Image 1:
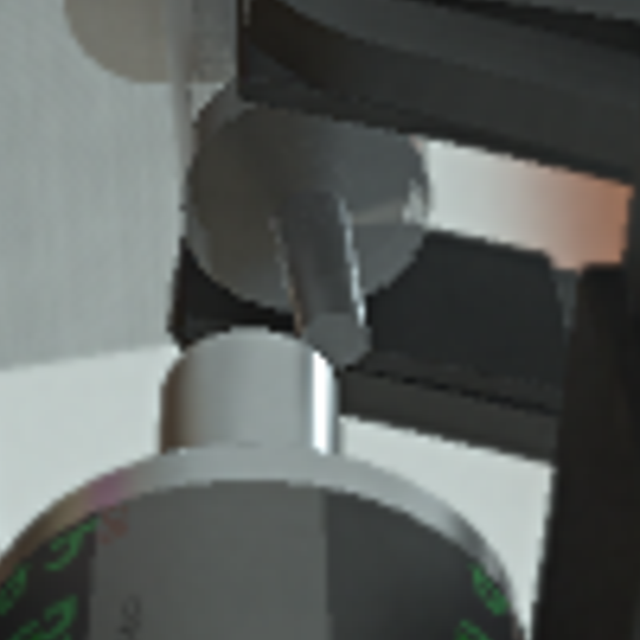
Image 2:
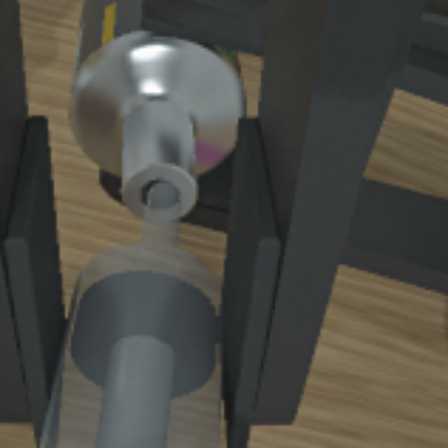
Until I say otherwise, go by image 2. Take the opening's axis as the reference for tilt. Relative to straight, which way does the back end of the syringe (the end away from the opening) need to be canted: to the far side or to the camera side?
Camera side
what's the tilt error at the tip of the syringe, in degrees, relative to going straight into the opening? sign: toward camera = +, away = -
+2°
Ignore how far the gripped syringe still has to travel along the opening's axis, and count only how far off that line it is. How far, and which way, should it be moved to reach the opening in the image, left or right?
1 mm left
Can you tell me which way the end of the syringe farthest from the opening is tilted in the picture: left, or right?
Left
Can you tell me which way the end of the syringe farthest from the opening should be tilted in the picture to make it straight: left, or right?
Right
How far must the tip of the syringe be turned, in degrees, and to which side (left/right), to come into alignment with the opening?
6 degrees, left
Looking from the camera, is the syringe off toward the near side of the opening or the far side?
Near side
